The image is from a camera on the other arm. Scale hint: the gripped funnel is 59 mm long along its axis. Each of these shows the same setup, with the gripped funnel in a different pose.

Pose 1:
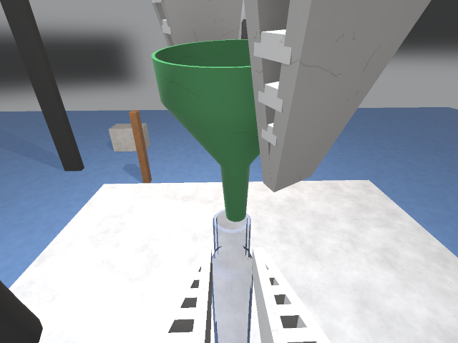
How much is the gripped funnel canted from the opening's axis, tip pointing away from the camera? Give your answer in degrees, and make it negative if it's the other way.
+10
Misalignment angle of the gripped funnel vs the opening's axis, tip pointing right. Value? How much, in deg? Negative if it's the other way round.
+1
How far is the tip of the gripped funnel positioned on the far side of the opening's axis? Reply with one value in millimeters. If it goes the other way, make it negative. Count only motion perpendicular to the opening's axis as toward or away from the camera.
-1
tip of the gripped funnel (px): [235, 214]

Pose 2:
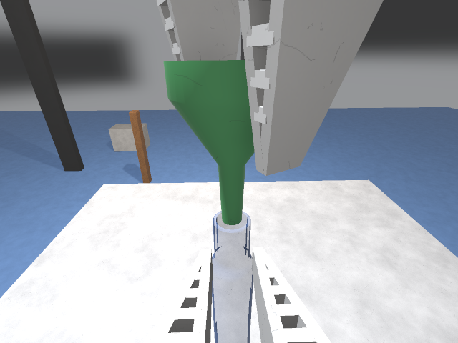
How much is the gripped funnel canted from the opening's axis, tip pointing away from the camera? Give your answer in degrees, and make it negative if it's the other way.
0
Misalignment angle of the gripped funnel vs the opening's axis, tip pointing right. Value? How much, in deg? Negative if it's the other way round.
0
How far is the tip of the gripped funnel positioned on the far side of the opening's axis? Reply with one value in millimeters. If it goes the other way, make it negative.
0
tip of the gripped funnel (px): [231, 218]

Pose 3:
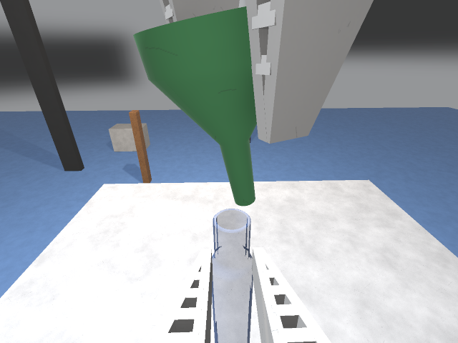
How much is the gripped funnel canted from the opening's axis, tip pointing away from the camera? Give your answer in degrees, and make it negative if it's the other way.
+6
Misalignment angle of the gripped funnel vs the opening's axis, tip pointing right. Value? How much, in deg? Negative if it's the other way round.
+10
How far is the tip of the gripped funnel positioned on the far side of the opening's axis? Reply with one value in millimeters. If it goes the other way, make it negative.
-1
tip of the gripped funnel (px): [244, 199]

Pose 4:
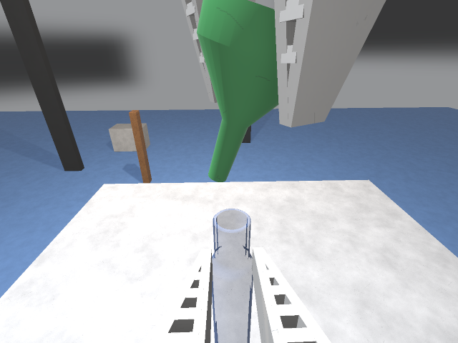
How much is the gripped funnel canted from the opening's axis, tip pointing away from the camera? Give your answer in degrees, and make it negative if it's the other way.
+7
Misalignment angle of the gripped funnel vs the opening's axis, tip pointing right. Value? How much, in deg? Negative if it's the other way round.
-17
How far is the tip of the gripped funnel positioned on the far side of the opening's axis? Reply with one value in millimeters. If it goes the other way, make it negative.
+10
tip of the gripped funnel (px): [217, 176]

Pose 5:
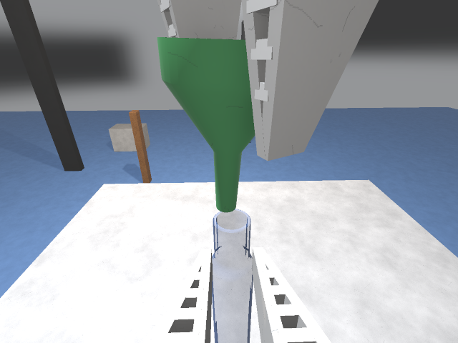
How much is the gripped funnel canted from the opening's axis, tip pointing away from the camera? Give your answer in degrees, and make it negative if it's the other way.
+4
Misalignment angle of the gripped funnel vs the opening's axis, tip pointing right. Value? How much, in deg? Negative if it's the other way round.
-2
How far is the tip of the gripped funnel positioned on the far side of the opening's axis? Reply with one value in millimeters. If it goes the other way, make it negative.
+1
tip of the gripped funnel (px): [226, 205]

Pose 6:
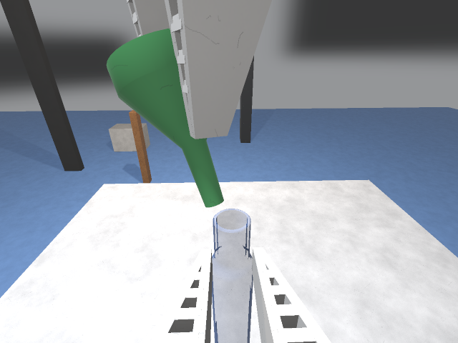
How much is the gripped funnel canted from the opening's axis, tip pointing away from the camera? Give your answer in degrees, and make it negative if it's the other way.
-16
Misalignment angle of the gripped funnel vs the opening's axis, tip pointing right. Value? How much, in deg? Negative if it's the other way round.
+17
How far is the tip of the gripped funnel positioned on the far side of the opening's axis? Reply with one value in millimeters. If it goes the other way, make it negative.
+3
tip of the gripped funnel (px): [214, 203]

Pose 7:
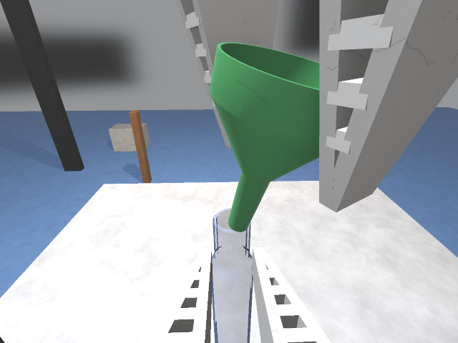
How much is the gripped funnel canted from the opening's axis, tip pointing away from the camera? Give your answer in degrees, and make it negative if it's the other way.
+10
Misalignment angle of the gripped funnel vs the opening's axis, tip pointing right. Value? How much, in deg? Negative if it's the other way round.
-14
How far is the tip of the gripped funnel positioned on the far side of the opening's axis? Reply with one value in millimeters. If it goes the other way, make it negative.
-4
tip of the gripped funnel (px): [237, 223]
